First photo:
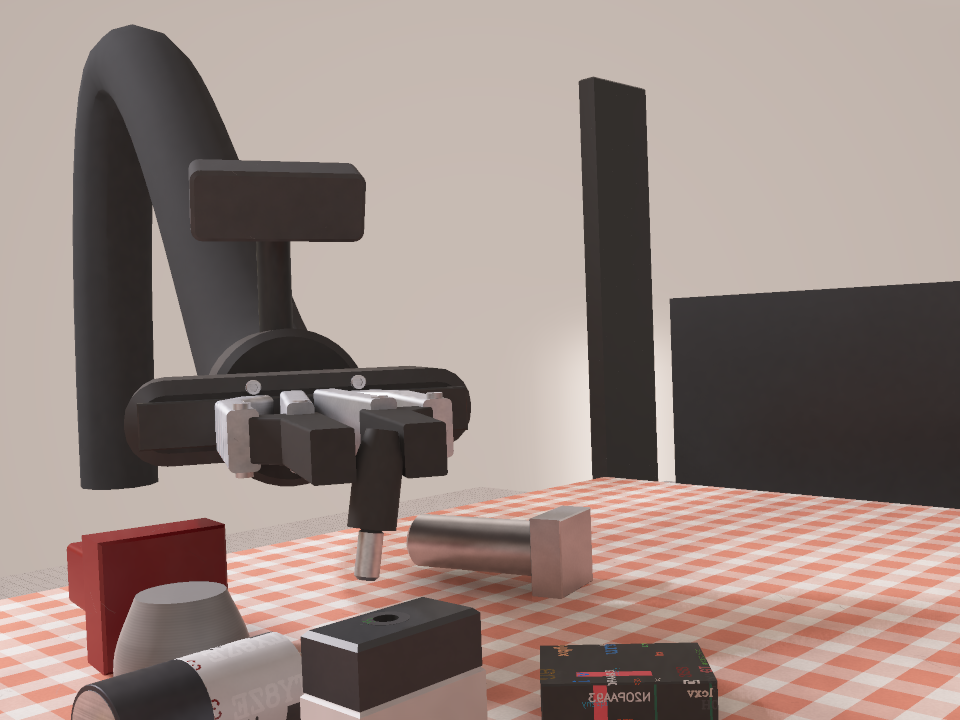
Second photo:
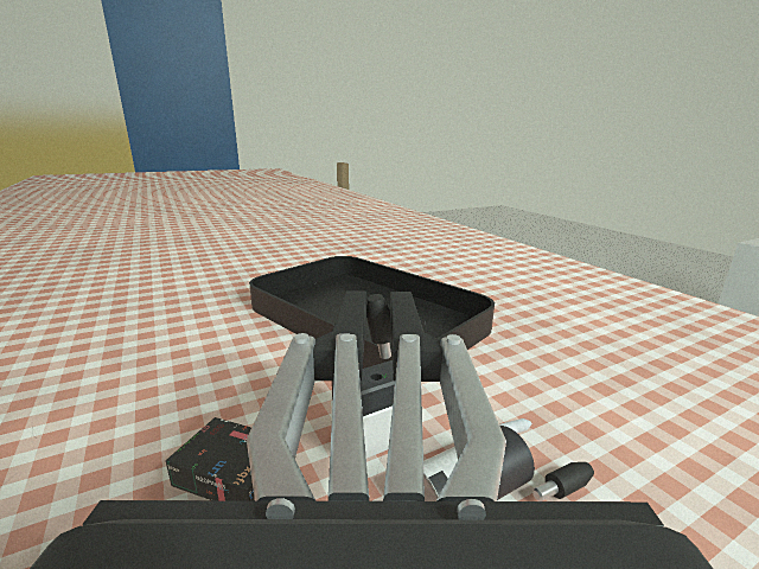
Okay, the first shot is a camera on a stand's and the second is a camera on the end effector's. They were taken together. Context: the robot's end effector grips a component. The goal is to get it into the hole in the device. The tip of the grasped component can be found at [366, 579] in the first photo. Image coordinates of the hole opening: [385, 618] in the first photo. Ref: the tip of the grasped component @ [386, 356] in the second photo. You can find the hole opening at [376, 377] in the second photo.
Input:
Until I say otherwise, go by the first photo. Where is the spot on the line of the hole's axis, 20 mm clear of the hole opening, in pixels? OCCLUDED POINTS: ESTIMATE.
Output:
[382, 527]
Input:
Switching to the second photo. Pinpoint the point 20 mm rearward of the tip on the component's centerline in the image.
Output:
[379, 321]
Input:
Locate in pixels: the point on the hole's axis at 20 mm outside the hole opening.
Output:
[376, 340]
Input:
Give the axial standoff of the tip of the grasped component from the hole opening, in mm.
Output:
9.6
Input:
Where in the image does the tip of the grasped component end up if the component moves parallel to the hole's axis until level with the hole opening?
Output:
[385, 374]
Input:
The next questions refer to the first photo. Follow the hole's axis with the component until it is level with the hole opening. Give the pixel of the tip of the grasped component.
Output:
[368, 623]
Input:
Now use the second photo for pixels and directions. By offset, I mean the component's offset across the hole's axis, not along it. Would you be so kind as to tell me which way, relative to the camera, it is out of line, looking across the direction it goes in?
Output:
Away from the camera
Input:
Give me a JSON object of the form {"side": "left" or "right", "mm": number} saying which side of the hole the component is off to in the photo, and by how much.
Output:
{"side": "right", "mm": 4.4}
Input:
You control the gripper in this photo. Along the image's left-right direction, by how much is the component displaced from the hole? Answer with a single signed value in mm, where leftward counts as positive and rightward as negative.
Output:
-4.4 mm
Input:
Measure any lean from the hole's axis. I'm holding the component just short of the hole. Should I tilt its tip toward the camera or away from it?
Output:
Toward the camera.
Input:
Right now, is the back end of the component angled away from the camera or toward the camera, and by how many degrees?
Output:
Toward the camera, 6 degrees
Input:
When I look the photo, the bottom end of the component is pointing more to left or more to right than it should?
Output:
right
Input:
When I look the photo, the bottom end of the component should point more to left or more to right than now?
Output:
left
